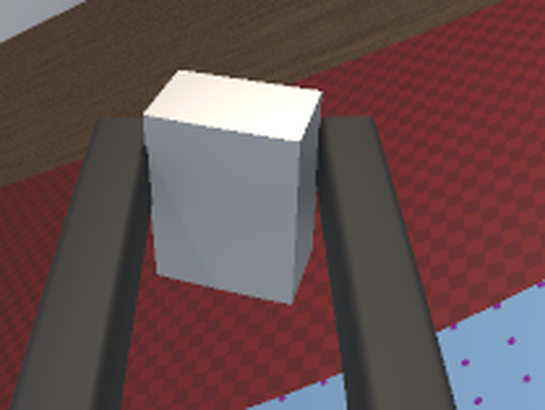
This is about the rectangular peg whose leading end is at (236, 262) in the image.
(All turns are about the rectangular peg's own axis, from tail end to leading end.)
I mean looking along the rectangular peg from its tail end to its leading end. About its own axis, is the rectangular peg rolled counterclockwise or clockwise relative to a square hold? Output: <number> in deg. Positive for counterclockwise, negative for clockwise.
-17.7
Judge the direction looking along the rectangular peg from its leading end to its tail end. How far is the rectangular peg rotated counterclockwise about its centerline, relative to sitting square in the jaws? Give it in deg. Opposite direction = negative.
17.7
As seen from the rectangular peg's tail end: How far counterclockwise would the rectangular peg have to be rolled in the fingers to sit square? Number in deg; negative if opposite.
17.7
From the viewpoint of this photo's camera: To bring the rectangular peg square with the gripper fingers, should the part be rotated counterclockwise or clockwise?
counterclockwise
